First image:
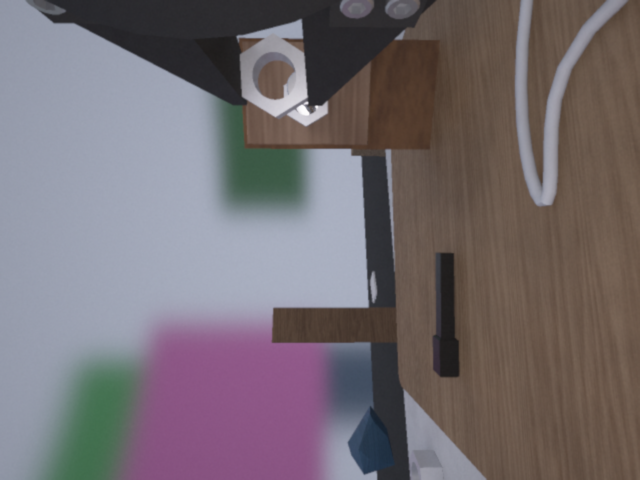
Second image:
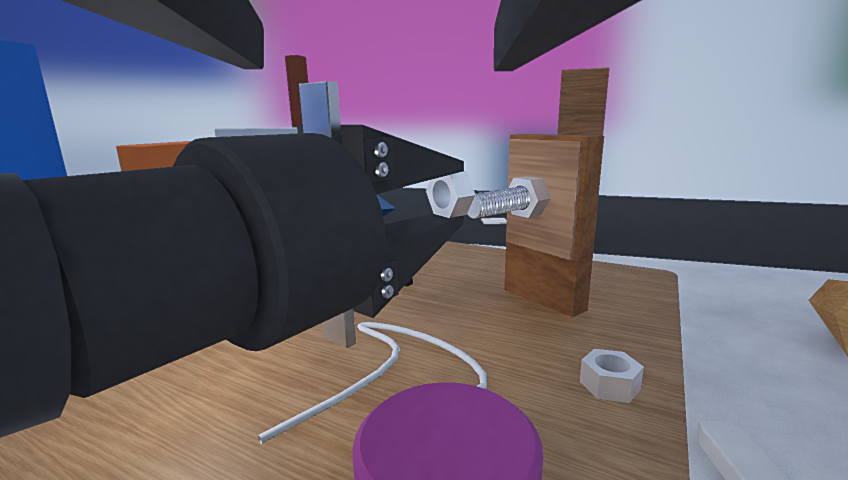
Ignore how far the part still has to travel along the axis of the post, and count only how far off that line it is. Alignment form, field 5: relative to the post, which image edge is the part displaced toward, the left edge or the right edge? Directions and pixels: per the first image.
Left edge
